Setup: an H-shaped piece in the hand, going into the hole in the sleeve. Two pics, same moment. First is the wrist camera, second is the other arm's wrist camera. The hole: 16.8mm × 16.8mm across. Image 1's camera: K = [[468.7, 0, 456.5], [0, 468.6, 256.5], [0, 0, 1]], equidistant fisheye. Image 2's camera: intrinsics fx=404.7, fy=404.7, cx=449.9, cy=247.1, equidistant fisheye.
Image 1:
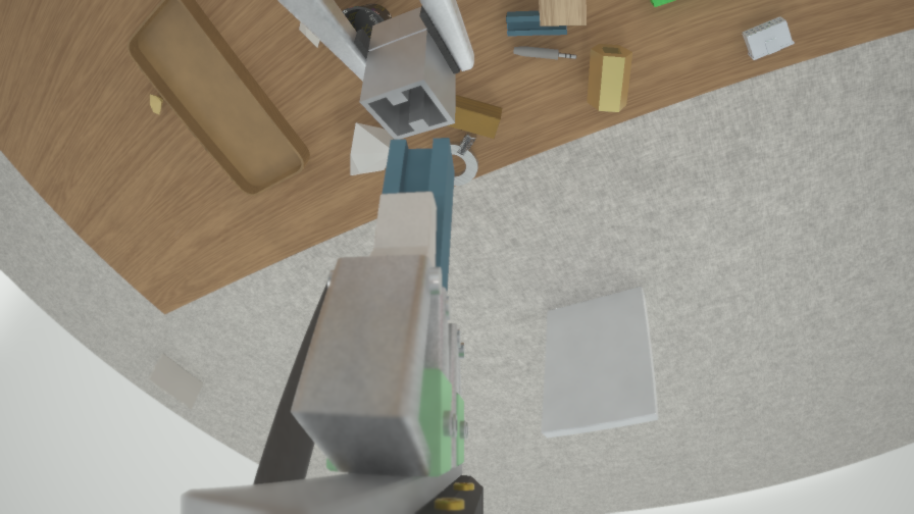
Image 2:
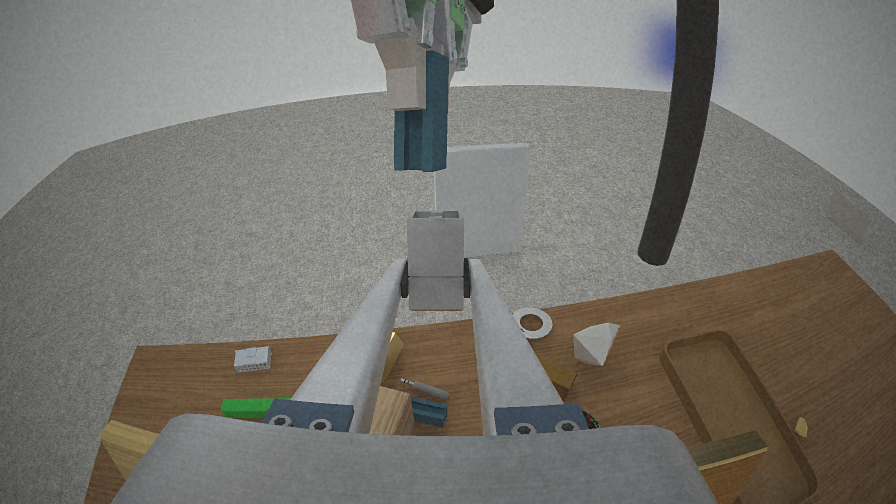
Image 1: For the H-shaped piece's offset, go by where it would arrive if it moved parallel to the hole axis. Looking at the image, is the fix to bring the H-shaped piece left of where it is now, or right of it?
The fix is to bring it left.

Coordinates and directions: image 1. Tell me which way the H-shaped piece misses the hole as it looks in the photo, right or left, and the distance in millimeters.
Right, 5 millimeters

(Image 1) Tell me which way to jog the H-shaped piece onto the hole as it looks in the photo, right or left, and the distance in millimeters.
Left, 5 millimeters

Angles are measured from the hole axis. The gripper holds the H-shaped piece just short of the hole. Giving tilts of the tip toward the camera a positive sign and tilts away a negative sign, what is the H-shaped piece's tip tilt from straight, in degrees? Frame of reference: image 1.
-2°

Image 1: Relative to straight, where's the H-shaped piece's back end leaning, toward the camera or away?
It's leaning toward the camera.

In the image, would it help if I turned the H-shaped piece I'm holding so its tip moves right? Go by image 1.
No

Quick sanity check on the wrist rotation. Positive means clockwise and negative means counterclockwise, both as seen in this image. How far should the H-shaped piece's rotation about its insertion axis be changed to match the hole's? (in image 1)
-19°

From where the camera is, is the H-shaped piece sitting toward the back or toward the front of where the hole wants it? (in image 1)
front

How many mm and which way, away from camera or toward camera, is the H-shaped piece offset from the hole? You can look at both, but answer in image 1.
3 mm toward the camera.

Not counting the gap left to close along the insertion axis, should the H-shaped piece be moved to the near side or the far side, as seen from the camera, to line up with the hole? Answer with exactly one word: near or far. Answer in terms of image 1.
far
